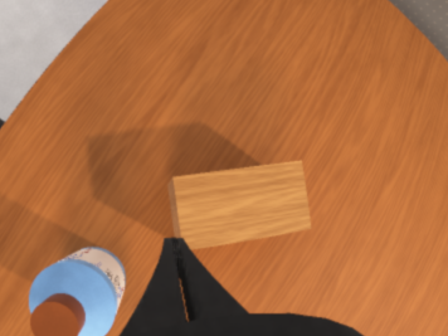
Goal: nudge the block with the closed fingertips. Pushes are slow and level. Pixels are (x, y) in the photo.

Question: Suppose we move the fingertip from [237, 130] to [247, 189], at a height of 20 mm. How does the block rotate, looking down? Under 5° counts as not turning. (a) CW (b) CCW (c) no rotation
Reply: a
